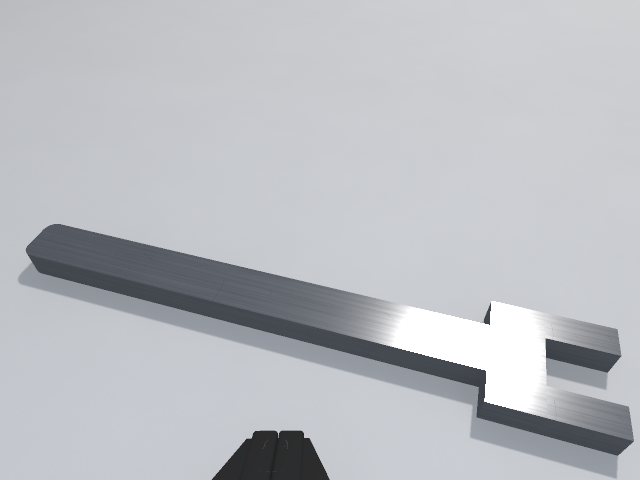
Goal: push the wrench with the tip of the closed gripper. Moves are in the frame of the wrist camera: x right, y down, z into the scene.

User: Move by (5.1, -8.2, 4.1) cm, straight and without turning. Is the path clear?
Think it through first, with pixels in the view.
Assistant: Path of the gripper's tip: (278, 461) to (430, 182)
Height above the table: 0.6 cm to 3.5 cm
Nothing is in the way.
Answer: Yes

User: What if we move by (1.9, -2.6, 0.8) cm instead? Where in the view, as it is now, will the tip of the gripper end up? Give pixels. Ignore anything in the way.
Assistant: (345, 358)

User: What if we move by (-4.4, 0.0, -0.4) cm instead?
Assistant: (114, 468)

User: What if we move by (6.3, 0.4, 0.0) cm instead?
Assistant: (507, 476)

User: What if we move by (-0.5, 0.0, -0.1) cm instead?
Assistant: (259, 462)
